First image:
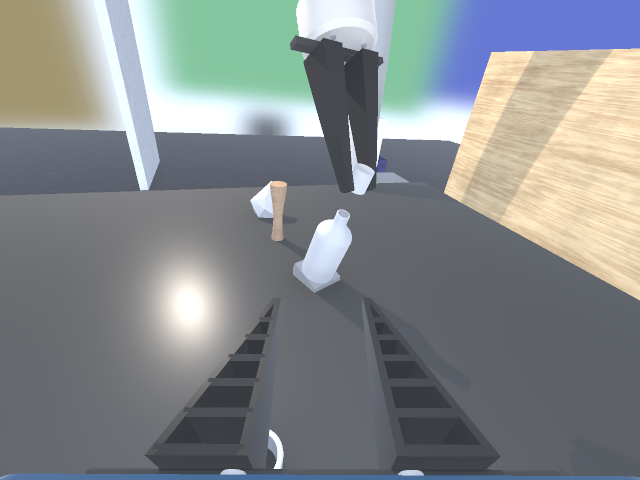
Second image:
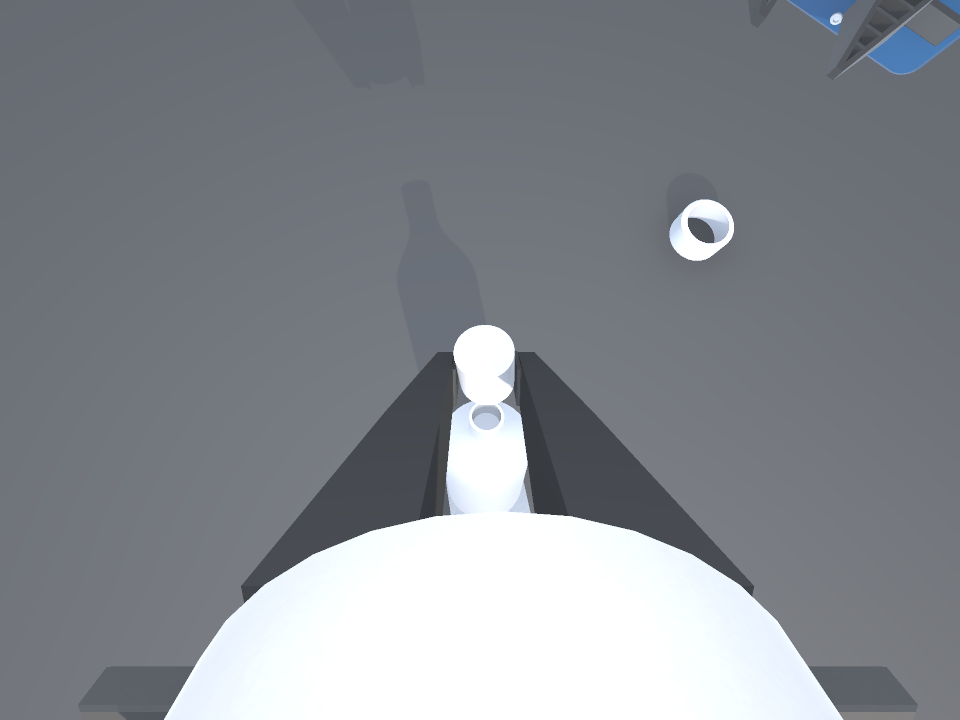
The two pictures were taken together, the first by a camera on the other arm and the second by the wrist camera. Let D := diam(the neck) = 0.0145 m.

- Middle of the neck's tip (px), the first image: [343, 213]
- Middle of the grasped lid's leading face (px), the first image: [355, 189]
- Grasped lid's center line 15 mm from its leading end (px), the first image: [361, 175]
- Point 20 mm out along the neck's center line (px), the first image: [350, 198]
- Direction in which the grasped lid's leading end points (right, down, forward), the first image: [-0.32, 0.72, 0.62]
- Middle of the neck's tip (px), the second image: [486, 416]
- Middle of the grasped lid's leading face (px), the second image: [487, 379]
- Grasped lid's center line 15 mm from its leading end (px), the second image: [485, 361]
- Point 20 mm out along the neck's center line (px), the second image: [487, 395]
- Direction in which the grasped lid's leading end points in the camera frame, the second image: [0.06, 0.44, 0.90]
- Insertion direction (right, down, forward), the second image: [0.00, 0.48, 0.88]
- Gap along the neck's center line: 32.3 mm
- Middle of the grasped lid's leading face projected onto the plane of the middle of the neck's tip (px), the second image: [486, 415]
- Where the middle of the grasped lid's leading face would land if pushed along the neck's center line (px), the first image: [343, 214]

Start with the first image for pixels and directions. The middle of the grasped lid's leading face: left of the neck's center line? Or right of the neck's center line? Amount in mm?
0.3 mm right

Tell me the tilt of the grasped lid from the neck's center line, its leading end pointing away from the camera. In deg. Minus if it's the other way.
-4

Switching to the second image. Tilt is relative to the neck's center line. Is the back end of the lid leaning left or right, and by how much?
Left, 3°

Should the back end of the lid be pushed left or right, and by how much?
Right, 3°

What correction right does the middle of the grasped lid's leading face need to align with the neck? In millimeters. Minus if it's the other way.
0.1
